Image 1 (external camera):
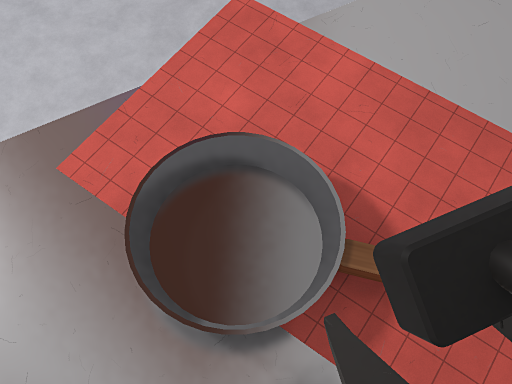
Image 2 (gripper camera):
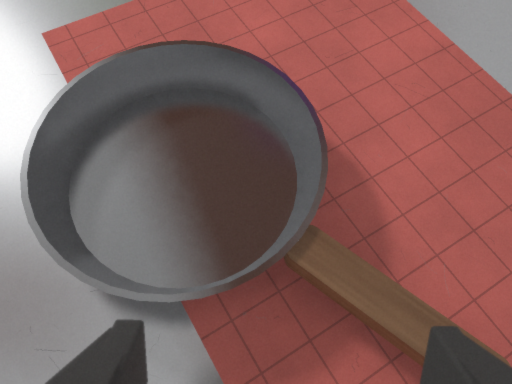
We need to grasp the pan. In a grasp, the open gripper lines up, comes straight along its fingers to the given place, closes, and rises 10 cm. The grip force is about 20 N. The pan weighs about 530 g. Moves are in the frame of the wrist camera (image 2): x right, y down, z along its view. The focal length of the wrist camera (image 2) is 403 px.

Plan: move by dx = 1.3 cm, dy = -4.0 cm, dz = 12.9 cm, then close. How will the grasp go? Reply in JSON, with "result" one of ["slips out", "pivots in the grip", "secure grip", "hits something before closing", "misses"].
{"result": "pivots in the grip"}

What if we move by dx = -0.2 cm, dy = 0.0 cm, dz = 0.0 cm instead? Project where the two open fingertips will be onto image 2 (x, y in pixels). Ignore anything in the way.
(137, 351) and (414, 356)

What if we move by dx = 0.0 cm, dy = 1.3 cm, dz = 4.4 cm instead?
(180, 339) and (371, 343)

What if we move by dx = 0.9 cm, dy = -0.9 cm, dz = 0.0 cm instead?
(182, 314) and (459, 319)

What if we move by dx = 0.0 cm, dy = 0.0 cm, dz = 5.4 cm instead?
(185, 294) and (364, 298)

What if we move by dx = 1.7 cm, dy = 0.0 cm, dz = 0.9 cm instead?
(220, 338) and (473, 342)
